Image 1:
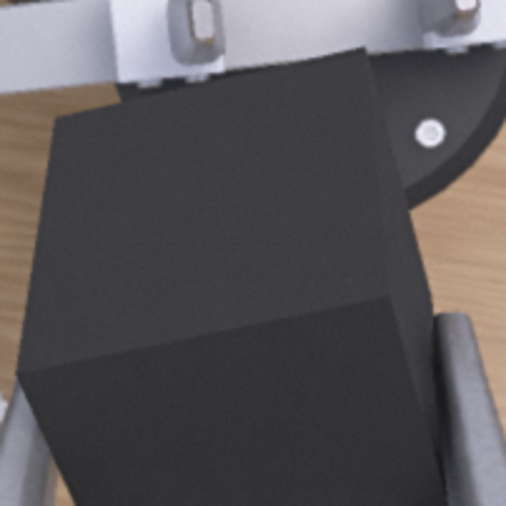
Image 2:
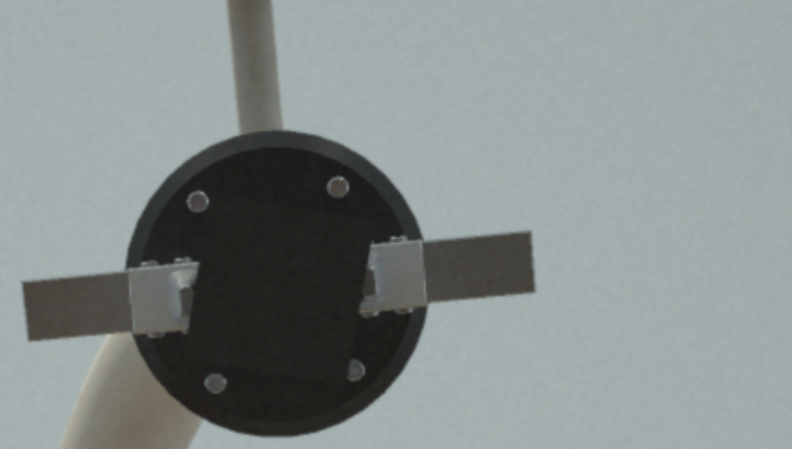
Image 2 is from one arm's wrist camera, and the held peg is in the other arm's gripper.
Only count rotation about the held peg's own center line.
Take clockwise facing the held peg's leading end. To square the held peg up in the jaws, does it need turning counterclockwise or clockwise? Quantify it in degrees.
15° counterclockwise
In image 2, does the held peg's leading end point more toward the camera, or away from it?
toward
